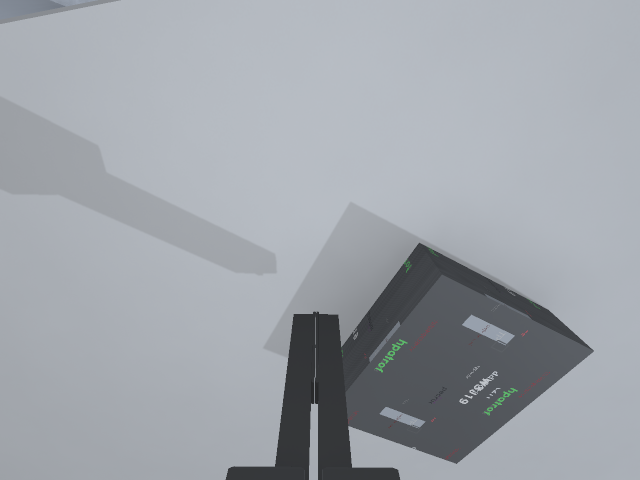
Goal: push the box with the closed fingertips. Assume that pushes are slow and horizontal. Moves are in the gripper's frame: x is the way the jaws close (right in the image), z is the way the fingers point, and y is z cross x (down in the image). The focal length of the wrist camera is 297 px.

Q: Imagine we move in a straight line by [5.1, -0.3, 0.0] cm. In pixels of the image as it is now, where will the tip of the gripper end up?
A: [423, 317]

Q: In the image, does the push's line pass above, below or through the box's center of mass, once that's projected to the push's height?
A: Above it

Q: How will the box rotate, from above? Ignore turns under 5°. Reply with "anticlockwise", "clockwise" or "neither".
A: clockwise

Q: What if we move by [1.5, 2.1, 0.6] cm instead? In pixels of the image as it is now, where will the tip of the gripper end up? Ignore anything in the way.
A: [344, 346]

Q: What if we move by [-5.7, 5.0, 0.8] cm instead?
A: [213, 380]

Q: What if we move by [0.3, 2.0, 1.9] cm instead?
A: [321, 327]

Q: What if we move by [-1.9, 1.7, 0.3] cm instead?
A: [277, 342]
